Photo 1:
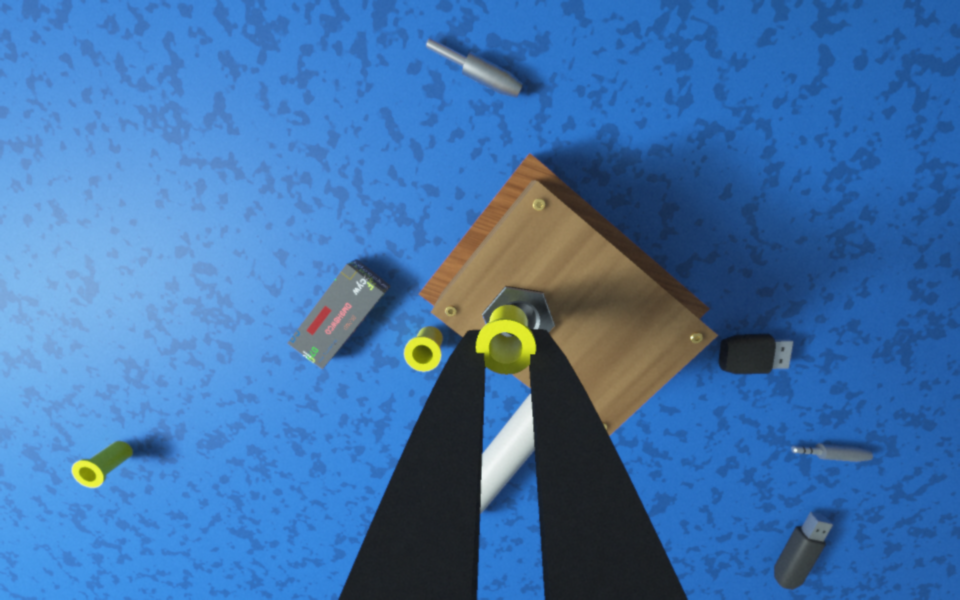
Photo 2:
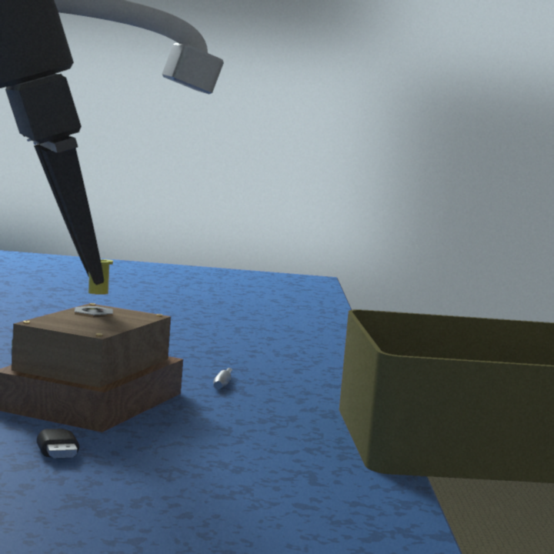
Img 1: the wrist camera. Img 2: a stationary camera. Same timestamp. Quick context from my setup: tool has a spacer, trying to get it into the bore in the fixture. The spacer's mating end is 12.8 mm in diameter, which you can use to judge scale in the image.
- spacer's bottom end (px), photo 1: (508, 322)
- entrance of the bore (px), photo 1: (518, 320)
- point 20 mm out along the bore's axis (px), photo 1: (520, 341)
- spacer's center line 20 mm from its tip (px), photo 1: (505, 346)
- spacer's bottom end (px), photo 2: (98, 293)
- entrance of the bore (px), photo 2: (93, 310)
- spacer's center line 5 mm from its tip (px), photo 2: (98, 285)
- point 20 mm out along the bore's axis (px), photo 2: (95, 278)
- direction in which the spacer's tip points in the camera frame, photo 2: [-0.06, 0.99, 0.11]
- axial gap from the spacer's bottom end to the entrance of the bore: 10.1 mm
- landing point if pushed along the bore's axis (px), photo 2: (97, 308)
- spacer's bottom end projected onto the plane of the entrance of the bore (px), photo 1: (508, 313)
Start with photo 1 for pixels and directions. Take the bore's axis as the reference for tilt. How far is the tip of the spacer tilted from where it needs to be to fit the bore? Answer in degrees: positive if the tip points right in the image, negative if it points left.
+3°
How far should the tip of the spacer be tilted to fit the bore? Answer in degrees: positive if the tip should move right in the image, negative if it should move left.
-3°
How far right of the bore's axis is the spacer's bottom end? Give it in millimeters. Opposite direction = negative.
-3.5
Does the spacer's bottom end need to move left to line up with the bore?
no
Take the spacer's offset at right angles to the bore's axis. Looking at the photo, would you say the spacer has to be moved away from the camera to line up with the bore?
Yes
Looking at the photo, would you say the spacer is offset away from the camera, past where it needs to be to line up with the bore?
No
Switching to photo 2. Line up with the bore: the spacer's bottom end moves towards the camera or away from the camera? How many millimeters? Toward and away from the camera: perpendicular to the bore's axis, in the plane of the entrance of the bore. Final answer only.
towards, 4.1 mm
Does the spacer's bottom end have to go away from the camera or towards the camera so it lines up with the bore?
towards
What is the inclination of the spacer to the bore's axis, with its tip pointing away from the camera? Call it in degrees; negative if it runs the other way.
-3
